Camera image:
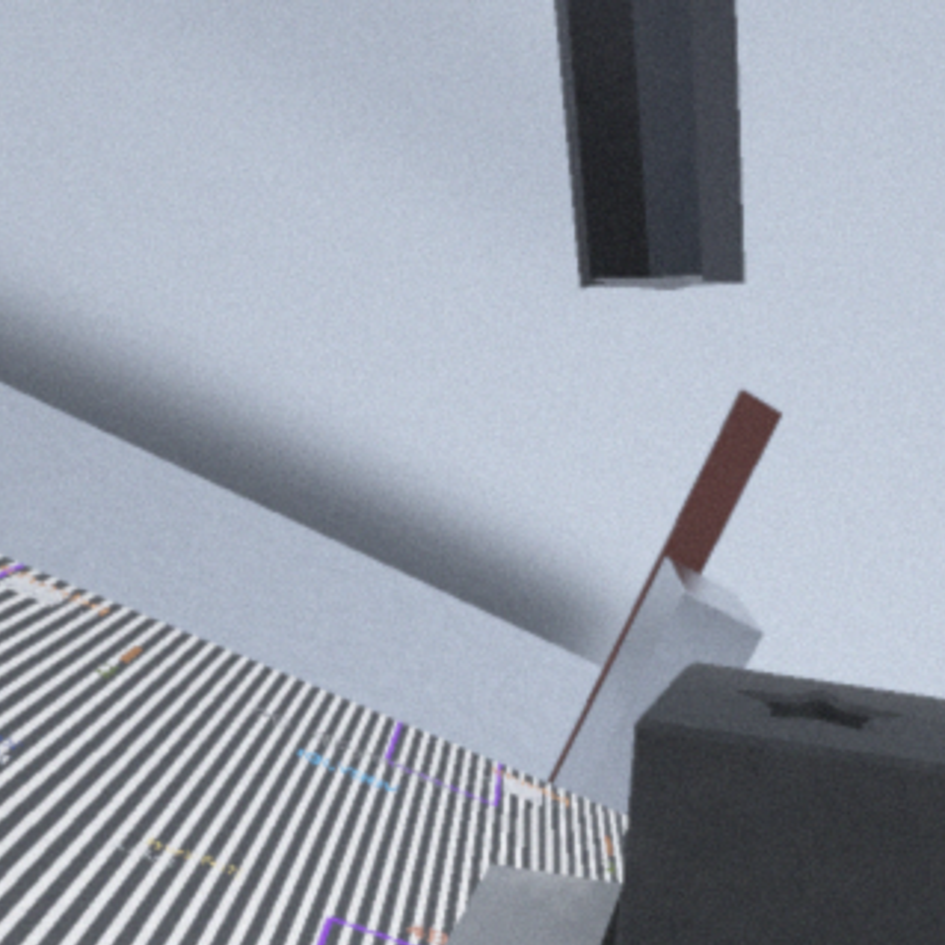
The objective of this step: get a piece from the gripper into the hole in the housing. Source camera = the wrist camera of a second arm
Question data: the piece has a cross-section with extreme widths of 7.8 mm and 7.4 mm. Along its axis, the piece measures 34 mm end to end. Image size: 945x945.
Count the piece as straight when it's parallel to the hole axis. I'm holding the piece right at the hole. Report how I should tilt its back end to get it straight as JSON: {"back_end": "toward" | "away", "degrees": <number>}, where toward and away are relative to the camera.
{"back_end": "away", "degrees": 4}
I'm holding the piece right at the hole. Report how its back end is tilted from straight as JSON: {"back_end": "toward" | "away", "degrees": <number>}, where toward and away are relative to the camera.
{"back_end": "toward", "degrees": 4}
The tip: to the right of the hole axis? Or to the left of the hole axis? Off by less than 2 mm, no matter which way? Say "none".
Left
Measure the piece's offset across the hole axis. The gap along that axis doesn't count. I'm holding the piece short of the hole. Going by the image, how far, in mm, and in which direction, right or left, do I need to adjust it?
10.0 mm, right
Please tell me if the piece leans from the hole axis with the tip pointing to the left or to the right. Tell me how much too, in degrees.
9° right
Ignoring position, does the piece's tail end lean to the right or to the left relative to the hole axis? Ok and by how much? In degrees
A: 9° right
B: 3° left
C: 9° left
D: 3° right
C
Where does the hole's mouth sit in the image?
(818,707)
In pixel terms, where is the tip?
(658,283)
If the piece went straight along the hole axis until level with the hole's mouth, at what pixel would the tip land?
(626,679)
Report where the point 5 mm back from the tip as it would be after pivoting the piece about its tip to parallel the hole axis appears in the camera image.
(668,154)
